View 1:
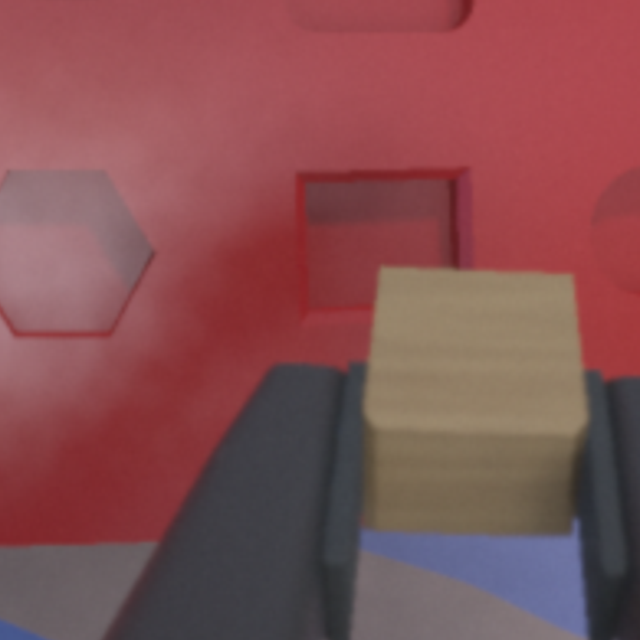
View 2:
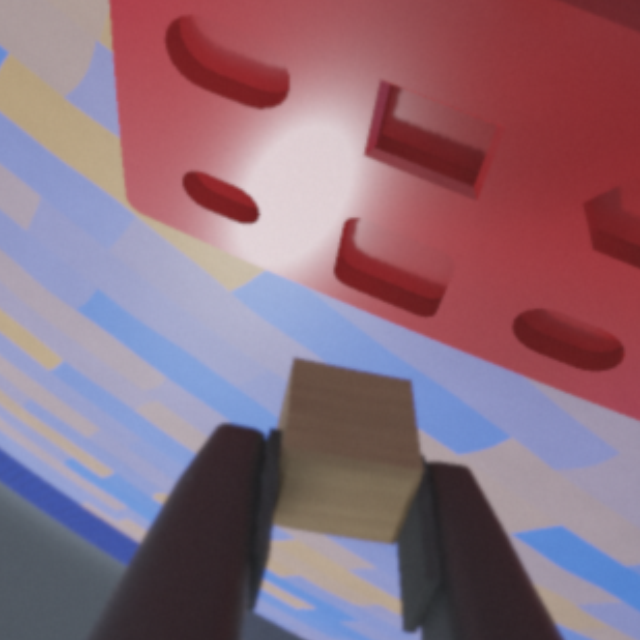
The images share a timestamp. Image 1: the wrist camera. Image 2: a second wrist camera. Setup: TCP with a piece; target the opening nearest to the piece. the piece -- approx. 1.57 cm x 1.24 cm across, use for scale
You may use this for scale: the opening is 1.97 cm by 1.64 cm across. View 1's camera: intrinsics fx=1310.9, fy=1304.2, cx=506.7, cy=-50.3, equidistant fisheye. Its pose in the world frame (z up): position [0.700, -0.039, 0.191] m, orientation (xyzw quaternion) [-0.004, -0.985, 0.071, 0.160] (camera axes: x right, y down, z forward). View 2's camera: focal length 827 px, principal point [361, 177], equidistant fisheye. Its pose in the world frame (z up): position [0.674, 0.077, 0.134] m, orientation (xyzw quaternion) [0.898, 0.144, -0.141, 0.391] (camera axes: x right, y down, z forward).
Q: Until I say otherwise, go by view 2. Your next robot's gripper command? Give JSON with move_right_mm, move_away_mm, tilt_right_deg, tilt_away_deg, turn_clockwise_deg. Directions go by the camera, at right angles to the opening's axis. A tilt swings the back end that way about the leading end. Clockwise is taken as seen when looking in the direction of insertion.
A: {"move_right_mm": -4.9, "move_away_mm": 2.9, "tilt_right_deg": -13, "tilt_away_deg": 31, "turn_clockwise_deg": 0}

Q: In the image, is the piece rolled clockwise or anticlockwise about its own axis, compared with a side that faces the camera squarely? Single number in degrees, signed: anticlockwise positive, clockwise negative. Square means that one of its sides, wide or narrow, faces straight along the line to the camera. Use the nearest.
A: -13
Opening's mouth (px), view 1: [386, 246]
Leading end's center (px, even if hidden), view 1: [473, 324]
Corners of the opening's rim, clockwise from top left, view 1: [307, 183], [460, 178], [464, 305], [311, 314]
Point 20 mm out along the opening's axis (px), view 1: [427, 259]
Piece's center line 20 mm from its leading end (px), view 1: [472, 485]
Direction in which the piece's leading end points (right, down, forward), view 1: [-0.02, -0.35, 0.94]
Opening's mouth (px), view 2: [430, 142]
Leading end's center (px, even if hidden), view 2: [342, 402]
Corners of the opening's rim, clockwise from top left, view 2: [387, 88], [495, 130], [471, 192], [371, 153]
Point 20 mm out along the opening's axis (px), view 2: [391, 221]
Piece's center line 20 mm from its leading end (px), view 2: [341, 503]
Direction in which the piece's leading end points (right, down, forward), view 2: [-0.02, -0.35, 0.94]
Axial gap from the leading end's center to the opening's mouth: 54.1 mm
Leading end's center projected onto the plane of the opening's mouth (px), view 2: [461, 143]
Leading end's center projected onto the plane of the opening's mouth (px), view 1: [347, 266]

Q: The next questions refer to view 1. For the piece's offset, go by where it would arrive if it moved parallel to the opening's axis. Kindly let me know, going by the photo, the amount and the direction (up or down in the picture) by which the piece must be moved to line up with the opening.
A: Up, 2.6 mm

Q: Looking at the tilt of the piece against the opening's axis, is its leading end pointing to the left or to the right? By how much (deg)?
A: Right, 15°

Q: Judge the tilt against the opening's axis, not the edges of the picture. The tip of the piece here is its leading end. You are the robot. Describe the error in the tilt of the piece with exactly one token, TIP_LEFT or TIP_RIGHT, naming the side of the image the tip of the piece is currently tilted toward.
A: TIP_RIGHT
